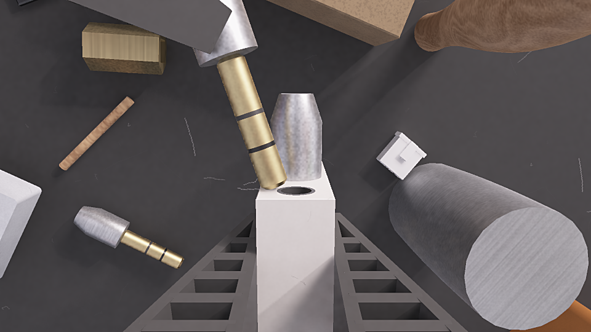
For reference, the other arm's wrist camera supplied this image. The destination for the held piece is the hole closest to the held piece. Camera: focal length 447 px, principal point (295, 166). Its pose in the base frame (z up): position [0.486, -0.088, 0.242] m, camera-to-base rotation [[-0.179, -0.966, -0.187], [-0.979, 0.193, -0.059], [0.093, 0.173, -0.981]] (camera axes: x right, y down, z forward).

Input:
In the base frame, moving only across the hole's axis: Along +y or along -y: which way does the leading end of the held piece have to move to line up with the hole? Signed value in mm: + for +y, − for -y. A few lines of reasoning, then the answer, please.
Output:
Move right ≈ 4.6 mm, along [-0.18, -0.98, 0.07]
Move to the far side ≈ -1.1 mm, along [-0.01, -0.07, -1.00]
y: 4.6 × -0.98 + -1.1 × -0.07 = -4.4 mm
So: -4.4

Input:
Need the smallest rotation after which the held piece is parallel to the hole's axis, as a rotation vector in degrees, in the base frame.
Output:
[0, -2, -19]

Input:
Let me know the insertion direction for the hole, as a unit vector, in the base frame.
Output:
[-0.98, 0.18, 0.00]

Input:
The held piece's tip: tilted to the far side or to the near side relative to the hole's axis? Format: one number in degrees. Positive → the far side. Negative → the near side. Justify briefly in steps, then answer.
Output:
If it were straight, the held piece would be seen about 77° from end-on
It's seen about 79° from end-on
Its rear end leans 79 - 77 = 2° to the far side, so its tip points to the near side
So: -2

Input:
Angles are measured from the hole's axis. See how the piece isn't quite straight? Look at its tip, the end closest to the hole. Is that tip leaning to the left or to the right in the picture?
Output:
Right

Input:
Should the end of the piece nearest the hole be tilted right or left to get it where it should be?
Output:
left

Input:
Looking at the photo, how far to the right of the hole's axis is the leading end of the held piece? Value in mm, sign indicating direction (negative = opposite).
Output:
-4.6

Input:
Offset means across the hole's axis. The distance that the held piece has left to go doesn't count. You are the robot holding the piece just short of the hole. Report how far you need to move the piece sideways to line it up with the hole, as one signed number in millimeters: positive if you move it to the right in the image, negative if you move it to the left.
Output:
+4.6 mm
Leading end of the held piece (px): (275, 186)
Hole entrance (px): (296, 190)
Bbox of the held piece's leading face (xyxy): [266, 182, 284, 189]
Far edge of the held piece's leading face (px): (275, 184)
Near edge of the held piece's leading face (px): (275, 188)
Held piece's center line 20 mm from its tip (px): (245, 101)
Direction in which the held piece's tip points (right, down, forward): [0.33, 0.93, 0.16]

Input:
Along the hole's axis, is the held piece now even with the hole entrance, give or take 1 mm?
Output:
Yes
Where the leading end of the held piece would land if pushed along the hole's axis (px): (275, 189)
